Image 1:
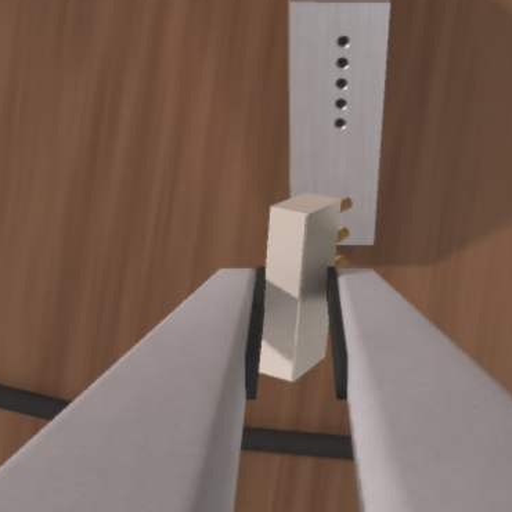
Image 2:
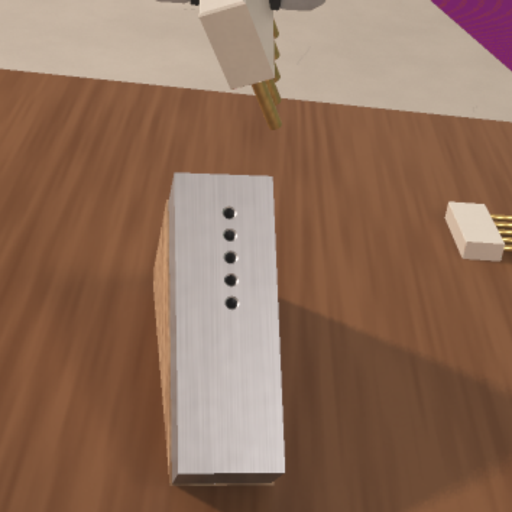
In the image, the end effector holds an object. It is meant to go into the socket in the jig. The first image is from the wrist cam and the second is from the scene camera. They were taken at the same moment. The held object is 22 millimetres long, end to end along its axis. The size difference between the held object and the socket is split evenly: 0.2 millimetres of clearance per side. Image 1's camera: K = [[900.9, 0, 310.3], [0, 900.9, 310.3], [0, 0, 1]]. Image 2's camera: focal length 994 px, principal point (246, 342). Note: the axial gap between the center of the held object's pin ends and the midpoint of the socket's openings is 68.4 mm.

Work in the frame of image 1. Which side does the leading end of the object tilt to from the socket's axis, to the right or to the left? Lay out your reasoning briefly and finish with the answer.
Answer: Leading end at (340, 261)
20 mm back along its center line: (288, 293)
If it were straight, that would be at (345, 342)
The difference has a component of 53.3 px to the left
At about 6.59 px/mm, that's 53.3 / 6.59 = 8.1 mm
Its tail end leans asin(8.1 / 20) = 24° that way, so its leading end points to the right
Answer: Right
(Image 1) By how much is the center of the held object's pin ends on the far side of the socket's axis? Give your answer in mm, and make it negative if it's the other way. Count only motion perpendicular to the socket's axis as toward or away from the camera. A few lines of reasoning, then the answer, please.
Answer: Image 1: leading end at (340, 261), socket at (341, 84)
Image 2: leading end at (274, 78), socket at (230, 257)
Let g be the gap along the axis, d the offset away from image 1's camera, and s the offset to the right in image 1
s ≈ -2.7 mm
In image 1 it looks 29.0 mm out along the axis: 0.46 g + 0.89 d + 0.01 s = 29.0
In image 2 it looks 26.7 mm out along the axis: 0.37 g - 0.83 d + 0.42 s = 26.7
Solving: g = 68.7 mm, d = -2.9 mm
Answer: -2.9
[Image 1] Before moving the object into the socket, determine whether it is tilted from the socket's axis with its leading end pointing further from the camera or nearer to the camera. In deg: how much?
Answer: Further, 25°
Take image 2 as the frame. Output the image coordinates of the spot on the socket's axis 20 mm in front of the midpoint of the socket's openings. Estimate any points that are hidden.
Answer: (244, 221)
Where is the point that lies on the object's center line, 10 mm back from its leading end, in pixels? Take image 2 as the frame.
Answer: (252, 23)
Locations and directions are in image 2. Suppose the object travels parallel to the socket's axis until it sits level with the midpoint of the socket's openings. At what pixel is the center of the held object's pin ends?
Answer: (216, 246)
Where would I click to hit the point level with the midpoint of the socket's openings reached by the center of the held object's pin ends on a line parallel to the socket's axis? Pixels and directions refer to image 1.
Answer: (329, 74)
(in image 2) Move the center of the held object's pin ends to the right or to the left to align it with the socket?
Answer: Right
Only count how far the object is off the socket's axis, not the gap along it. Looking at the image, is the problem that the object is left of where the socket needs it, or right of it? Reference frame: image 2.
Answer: It's left of it.
